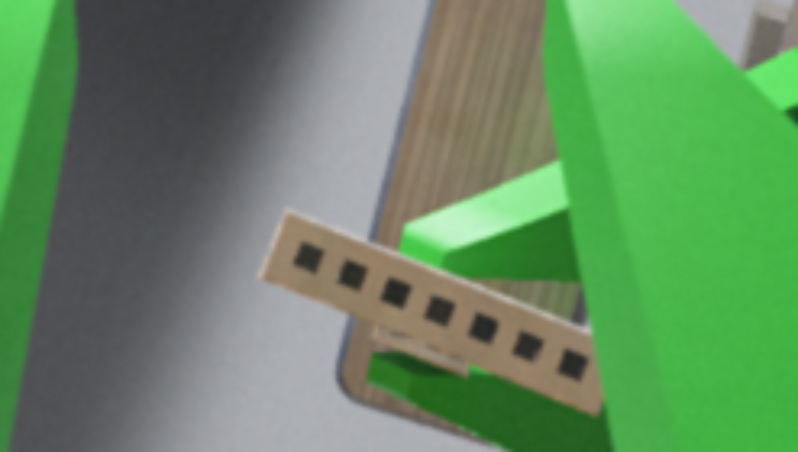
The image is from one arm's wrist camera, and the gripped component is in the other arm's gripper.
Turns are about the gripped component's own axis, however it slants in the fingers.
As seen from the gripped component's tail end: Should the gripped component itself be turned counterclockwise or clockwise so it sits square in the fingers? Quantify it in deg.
clockwise, 7 degrees

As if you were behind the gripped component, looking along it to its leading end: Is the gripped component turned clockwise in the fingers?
no
